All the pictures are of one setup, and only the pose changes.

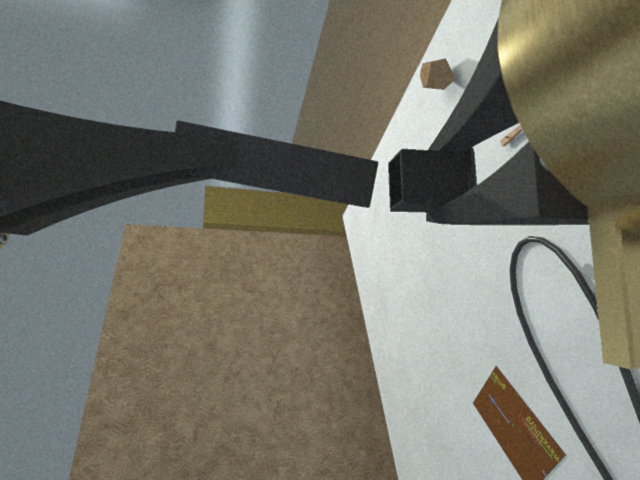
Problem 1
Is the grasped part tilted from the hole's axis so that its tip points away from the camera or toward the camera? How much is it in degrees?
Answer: Toward, 5 degrees
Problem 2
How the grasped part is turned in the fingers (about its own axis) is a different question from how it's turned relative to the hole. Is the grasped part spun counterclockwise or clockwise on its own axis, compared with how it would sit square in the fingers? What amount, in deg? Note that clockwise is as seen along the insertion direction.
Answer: Clockwise, 11 degrees
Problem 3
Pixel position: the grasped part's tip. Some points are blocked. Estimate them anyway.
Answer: (371, 185)
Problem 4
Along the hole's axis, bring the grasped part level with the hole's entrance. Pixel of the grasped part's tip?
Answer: (394, 186)

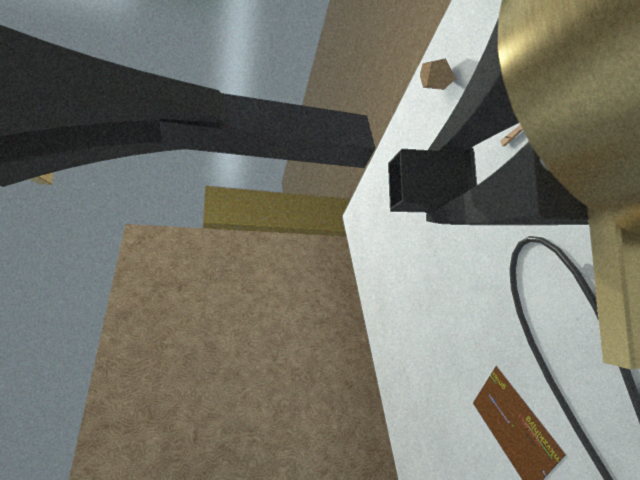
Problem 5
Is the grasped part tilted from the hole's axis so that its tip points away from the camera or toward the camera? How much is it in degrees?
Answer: Away, 7 degrees
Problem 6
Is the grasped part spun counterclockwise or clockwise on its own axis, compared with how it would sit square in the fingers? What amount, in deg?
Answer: Counterclockwise, 22 degrees
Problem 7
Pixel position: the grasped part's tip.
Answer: (366, 141)
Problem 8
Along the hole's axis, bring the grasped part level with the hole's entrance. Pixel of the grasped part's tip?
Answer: (393, 143)

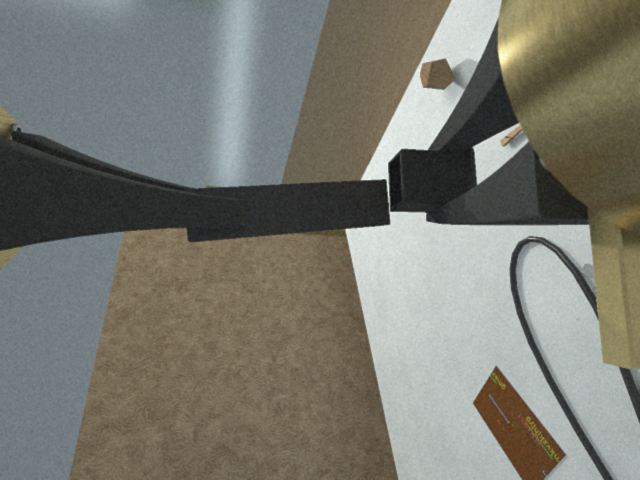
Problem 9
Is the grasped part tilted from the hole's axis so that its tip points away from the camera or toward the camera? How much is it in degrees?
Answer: Away, 6 degrees
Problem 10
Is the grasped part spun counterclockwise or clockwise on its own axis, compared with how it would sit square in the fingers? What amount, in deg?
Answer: Counterclockwise, 10 degrees
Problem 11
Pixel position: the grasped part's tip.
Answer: (383, 203)
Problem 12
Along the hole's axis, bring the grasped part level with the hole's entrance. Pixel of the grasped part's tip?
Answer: (392, 203)

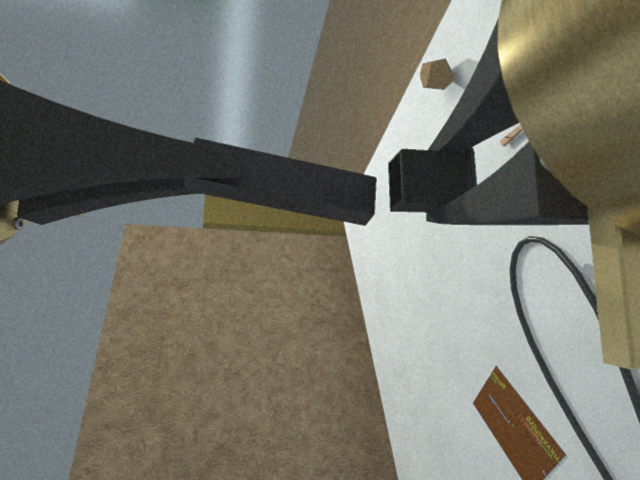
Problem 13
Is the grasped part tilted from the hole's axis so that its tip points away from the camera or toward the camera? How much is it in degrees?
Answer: Toward, 3 degrees
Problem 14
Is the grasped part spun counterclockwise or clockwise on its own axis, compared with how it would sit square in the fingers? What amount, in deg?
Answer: Counterclockwise, 14 degrees
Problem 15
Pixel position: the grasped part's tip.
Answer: (371, 201)
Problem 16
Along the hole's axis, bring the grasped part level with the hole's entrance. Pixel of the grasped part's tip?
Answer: (385, 202)

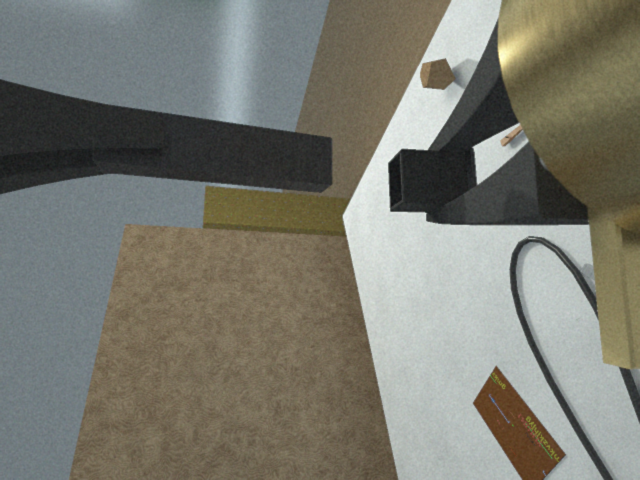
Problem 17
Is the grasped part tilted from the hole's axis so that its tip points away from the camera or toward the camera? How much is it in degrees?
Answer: Away, 9 degrees
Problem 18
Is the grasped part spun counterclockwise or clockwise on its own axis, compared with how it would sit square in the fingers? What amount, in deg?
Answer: 0 degrees
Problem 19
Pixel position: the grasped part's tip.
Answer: (327, 166)
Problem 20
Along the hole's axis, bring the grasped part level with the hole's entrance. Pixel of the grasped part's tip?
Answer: (398, 169)

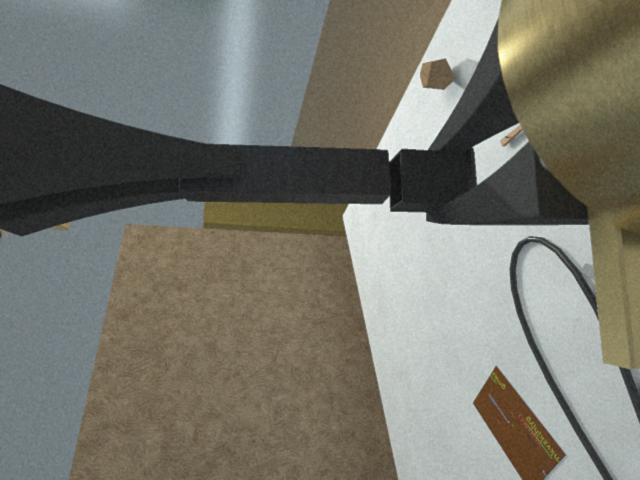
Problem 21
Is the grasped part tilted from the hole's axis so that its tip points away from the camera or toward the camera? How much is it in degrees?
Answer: Toward, 3 degrees
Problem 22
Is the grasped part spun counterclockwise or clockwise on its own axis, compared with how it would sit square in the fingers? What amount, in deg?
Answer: 0 degrees
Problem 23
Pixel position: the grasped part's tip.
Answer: (386, 177)
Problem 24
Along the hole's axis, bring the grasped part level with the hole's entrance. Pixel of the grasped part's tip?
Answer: (399, 178)

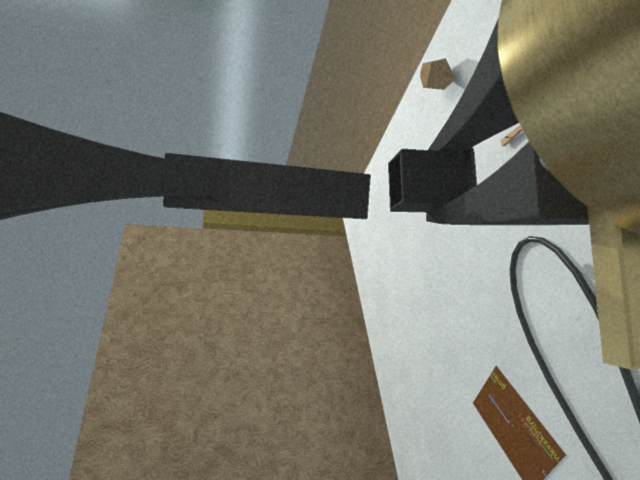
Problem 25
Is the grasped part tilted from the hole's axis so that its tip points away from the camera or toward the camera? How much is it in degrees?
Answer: Away, 8 degrees
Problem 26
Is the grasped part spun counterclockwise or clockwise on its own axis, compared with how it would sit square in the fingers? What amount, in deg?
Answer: 0 degrees
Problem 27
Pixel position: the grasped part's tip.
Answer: (363, 197)
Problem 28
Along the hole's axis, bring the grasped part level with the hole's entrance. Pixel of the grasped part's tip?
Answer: (389, 198)

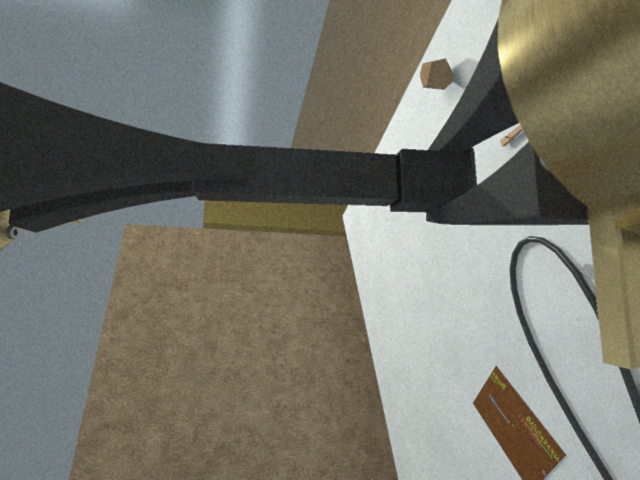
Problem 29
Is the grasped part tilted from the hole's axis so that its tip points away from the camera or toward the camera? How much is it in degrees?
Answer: 0 degrees
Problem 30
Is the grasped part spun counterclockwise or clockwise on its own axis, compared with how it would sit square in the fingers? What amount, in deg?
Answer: 0 degrees
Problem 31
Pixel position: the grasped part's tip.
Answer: (392, 181)
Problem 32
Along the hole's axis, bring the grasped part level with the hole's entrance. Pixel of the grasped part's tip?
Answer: (395, 181)
